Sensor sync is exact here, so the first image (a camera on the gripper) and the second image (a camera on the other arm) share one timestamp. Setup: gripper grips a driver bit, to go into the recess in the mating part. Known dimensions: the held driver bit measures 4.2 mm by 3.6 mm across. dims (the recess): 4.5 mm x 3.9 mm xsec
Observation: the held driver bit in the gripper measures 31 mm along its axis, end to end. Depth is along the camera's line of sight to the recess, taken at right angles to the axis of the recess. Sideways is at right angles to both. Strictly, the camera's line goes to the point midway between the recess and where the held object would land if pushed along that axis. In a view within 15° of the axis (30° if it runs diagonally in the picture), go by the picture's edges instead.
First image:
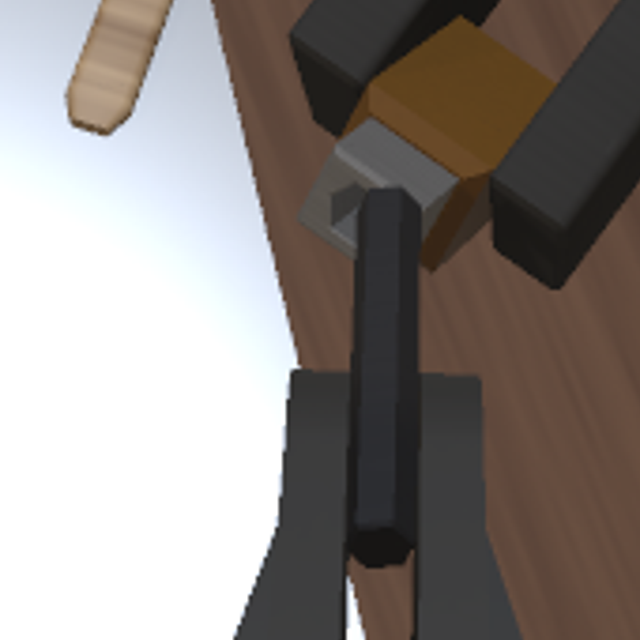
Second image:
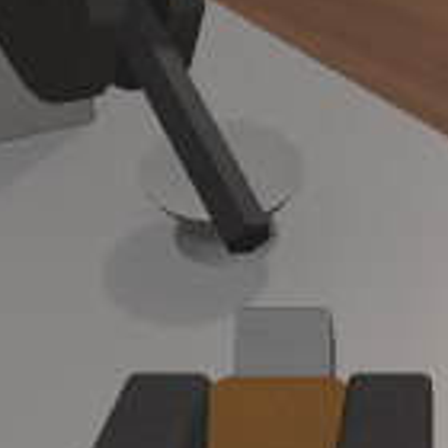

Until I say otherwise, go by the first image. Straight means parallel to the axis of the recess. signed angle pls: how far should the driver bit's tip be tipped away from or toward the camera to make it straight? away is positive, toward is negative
-6°
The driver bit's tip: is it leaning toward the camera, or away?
away
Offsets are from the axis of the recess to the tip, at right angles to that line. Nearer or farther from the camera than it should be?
nearer
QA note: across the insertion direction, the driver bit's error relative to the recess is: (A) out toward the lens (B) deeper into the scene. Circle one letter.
A
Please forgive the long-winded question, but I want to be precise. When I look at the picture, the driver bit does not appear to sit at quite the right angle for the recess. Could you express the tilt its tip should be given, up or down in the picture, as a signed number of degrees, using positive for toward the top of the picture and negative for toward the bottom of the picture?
-27°
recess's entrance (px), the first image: (356,216)
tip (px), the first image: (389,207)
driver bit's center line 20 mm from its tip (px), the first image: (383,416)
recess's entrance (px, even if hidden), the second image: (287,322)
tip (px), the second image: (251,240)
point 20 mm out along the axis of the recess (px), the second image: (294,100)
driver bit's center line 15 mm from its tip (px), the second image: (172,94)
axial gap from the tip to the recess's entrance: 5 mm
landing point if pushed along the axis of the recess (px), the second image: (248,296)
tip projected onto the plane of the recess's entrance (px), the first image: (419,181)
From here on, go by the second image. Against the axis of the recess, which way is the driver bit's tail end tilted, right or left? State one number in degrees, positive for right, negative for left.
-27
